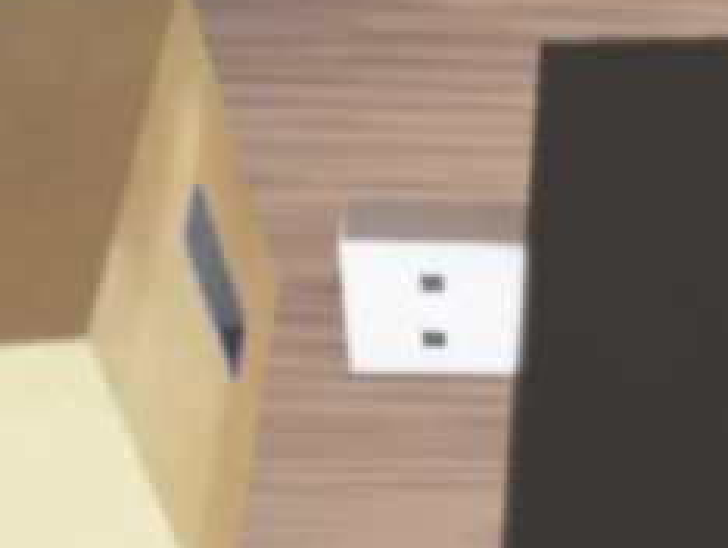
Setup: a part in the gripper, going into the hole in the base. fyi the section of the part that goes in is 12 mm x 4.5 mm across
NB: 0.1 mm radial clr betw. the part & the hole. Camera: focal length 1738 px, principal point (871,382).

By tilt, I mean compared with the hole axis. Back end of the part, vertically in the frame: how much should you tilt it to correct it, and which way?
5°, up

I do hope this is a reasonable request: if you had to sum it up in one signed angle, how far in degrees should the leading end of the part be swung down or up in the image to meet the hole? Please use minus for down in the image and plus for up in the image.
-5°

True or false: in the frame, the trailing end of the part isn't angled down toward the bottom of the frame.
False

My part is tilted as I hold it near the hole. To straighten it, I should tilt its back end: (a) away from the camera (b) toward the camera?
b

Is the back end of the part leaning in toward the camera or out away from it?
away

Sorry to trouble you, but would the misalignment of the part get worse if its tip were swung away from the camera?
No

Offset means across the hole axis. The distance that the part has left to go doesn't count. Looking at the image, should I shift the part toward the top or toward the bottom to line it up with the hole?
Shift it toward the top of the image.

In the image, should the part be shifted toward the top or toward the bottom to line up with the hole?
Toward the top
